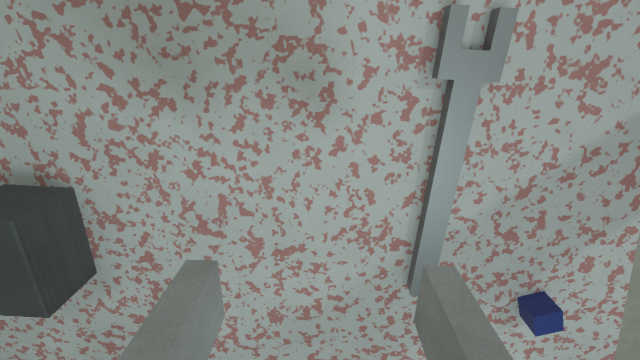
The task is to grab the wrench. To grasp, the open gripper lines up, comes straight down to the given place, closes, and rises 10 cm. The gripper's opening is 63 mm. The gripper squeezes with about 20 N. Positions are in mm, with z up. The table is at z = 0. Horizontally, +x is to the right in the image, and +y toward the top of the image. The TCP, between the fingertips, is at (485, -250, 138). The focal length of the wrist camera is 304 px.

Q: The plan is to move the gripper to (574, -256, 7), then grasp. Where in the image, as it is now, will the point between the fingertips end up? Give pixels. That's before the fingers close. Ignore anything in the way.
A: (445, 169)

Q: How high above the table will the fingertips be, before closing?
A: 7 mm

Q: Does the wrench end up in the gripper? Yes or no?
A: Yes
